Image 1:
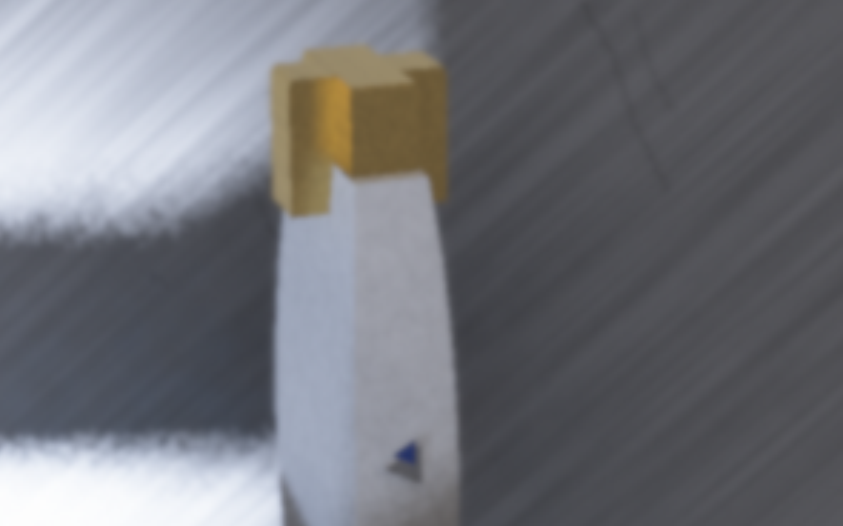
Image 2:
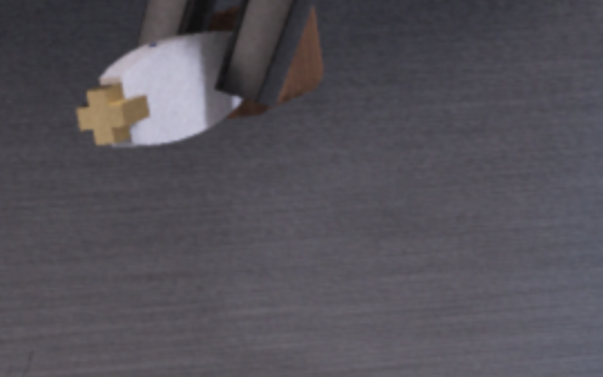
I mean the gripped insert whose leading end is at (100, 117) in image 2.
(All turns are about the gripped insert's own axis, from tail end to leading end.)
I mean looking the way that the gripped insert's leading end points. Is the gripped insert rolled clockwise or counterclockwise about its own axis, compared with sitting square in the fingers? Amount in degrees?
Clockwise, 20°
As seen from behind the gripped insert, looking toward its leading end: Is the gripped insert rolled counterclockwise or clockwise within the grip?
Clockwise
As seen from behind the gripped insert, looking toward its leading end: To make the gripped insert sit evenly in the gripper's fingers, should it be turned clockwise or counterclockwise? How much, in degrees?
Counterclockwise, 20°
